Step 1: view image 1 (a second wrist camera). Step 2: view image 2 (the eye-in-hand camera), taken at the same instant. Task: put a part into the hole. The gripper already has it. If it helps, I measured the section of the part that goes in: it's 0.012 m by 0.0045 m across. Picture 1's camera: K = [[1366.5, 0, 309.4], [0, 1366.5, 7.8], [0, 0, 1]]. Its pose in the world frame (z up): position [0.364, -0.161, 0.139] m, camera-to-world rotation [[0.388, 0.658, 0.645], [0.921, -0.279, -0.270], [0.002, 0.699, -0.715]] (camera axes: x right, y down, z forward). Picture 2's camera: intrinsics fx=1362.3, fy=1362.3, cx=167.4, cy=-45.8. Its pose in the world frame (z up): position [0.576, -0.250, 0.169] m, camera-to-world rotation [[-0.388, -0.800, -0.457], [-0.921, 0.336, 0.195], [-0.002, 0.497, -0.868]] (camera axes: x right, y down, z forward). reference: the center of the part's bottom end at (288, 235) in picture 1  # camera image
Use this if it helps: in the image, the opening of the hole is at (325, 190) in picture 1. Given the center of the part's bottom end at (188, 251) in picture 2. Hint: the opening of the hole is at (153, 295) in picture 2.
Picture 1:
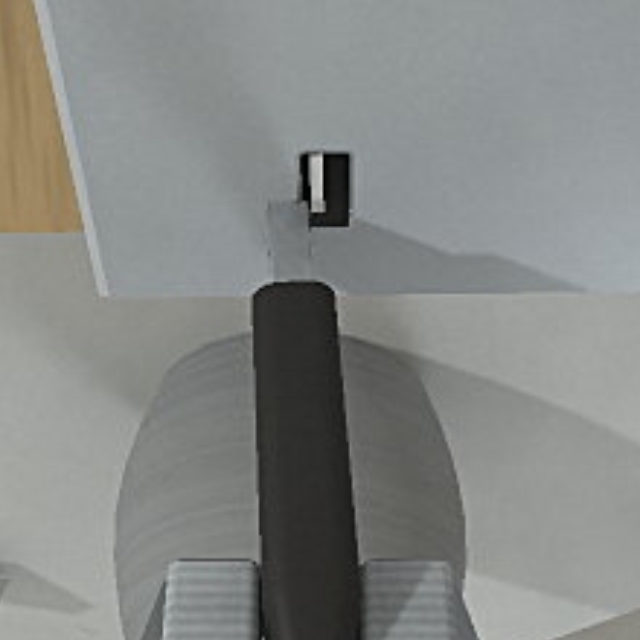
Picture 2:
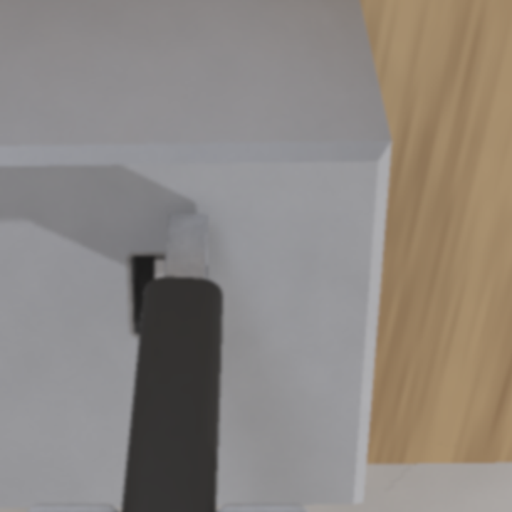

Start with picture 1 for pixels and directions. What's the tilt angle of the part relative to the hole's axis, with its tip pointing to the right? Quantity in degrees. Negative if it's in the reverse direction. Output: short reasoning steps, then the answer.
Tip at (288, 235)
30 mm back along its center line: (303, 491)
If it were straight, that would be at (285, 497)
The difference has a component of 18.6 px to the right
At about 10.69 px/mm, that's 18.6 / 10.69 = 1.7 mm
Its tail end leans asin(1.7 / 30) = 3° that way, so its tip points to the left
Answer: -3

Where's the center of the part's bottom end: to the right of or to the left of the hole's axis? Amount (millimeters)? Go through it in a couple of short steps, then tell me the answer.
Tip at (288, 235), hole at (325, 190)
Gap along the axis ≈ 0.5 mm
Pushed straight in, it lands at (288, 232)
Its miss has a component of 37.4 px to the left
Scale that way ≈ 9.27 px/mm
Offset = 37.4 / 9.27 = 4.0 mm
Answer: 4.0 mm left

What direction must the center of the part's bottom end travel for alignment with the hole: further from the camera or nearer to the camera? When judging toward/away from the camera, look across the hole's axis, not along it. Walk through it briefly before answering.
Picture 1: tip at (288, 235), hole at (325, 190)
Picture 2: tip at (188, 251), hole at (153, 295)
Let g be the gap along the axis, d the offset away from picture 1's camera, and s the offset to the right in picture 1
s ≈ -4.0 mm
In picture 1 it looks 4.8 mm out along the axis: 0.79 g + 0.62 d + 0.01 s = 4.8
In picture 2 it looks -5.0 mm out along the axis: 0.69 g - 0.72 d + 0.01 s = -5.0
Solving: g = 0.4 mm, d = 7.3 mm
Answer: nearer

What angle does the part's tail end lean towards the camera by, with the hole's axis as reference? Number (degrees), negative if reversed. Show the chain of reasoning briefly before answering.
If it were straight, the part would be seen about 54° from end-on
It's seen about 52° from end-on
Its tail end leans 54 - 52 = 2° nearer to the camera, so its tip points further from the camera
Answer: 2
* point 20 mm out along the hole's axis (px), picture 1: (327, 357)
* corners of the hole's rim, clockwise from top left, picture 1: (299, 152), (350, 152), (349, 226), (302, 227)
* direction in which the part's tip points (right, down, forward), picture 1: [-0.06, -0.67, 0.74]
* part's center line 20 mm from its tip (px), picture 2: (179, 390)
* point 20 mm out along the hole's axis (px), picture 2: (151, 431)
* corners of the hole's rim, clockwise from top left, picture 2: (130, 255), (174, 254), (176, 334), (133, 334)
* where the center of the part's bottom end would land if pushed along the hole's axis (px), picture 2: (188, 248)

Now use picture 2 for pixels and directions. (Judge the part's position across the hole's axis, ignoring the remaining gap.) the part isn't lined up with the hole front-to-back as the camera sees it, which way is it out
forward, toward the camera

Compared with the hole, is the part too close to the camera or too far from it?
Too close
